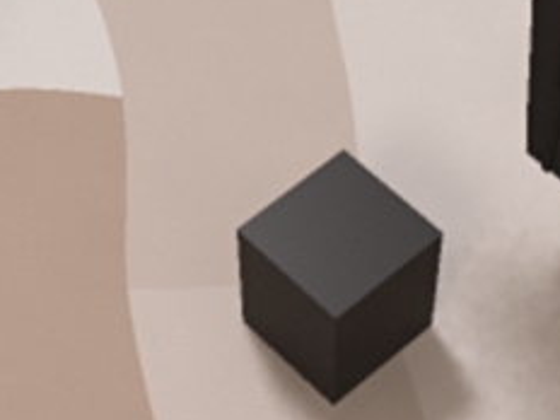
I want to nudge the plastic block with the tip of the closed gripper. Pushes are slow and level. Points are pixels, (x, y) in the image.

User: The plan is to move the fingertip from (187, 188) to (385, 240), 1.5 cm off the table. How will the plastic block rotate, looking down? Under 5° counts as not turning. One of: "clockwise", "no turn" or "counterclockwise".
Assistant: clockwise
